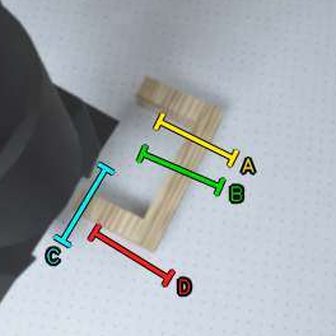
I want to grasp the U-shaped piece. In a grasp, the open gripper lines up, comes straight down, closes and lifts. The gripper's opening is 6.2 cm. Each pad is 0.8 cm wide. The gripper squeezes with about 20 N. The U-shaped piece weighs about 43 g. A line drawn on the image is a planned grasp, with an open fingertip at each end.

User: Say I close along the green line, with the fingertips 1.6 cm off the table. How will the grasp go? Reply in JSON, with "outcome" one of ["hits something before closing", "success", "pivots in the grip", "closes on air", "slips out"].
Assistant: {"outcome": "success"}
